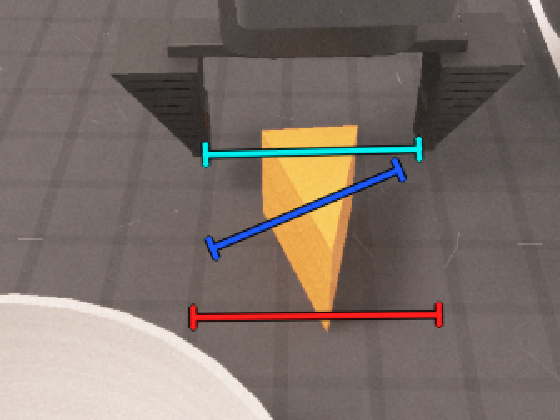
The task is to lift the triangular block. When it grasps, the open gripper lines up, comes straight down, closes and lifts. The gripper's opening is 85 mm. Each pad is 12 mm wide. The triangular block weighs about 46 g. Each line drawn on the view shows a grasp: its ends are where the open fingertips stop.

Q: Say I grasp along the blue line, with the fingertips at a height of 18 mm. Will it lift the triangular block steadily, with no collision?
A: Yes
